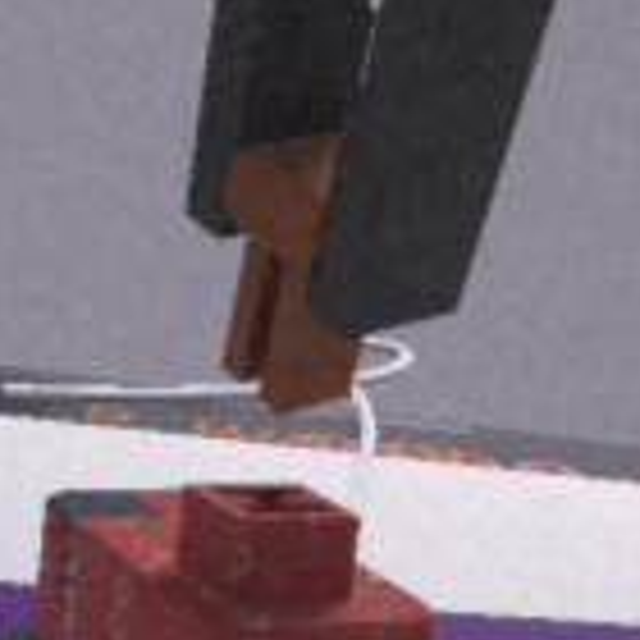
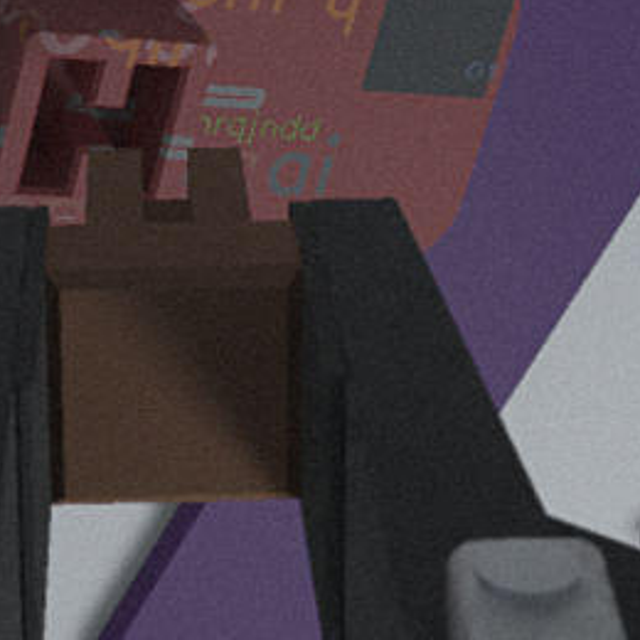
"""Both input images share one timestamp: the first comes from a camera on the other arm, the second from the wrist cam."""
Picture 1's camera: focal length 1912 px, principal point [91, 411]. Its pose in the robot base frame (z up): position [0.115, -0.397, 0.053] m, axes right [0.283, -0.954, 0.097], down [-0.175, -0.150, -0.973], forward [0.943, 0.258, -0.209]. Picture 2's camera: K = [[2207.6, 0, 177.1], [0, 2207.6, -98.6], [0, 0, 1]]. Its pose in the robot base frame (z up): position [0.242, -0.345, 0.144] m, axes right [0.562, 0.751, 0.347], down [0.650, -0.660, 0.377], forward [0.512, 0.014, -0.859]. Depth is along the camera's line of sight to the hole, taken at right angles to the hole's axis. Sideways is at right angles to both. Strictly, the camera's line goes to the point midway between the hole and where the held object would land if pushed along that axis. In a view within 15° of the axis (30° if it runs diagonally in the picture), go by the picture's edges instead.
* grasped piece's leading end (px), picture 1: [285, 382]
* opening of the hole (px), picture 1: [271, 498]
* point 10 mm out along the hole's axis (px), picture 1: [280, 419]
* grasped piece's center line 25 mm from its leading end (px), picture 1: [325, 199]
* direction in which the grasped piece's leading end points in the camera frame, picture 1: [-0.13, 0.83, 0.55]
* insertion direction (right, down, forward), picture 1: [-0.10, 0.97, 0.21]
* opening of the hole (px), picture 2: [102, 129]
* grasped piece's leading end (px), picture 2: [164, 220]
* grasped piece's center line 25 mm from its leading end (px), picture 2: [173, 362]
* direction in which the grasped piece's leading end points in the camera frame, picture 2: [-0.03, -0.22, 0.97]
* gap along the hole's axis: 14.7 mm
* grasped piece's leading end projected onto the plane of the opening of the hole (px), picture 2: [102, 129]
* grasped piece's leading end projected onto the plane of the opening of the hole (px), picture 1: [271, 498]
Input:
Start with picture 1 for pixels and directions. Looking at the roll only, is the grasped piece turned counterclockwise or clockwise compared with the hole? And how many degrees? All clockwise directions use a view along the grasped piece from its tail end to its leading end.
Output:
counterclockwise, 13 deg
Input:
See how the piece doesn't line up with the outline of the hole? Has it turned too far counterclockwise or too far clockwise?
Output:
counterclockwise
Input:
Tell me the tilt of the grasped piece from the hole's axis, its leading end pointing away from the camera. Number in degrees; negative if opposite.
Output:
21
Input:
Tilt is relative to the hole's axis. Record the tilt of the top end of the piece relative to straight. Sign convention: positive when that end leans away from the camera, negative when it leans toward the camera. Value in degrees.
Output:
-21°
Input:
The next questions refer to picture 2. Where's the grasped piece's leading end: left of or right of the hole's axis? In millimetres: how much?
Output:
0.0 mm
